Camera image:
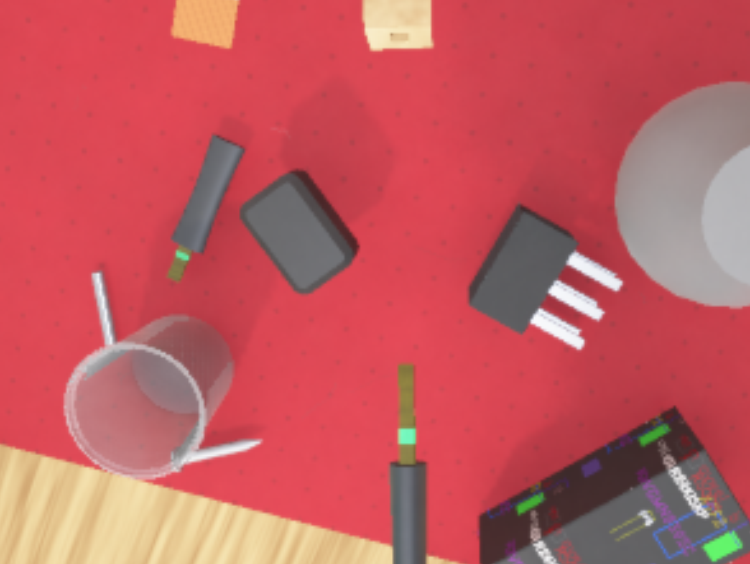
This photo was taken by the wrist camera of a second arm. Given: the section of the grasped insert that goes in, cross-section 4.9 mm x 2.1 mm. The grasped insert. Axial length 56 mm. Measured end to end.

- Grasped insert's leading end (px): (406, 364)
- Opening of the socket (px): (399, 38)
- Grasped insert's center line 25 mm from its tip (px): (409, 545)
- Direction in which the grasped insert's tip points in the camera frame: [-0.02, -0.99, 0.13]
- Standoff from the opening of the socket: 46.0 mm
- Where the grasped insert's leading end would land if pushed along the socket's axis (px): (399, 38)
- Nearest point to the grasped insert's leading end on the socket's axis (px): (406, 364)
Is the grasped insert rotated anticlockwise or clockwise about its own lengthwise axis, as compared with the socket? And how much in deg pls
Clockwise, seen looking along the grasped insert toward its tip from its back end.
Hard to tell from this view: somewhere between 30° clockwise and 5° anticlockwise. I'd look again from closer, or from another side.
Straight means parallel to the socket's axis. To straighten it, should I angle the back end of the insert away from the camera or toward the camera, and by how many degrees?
Away from the camera, 10 degrees
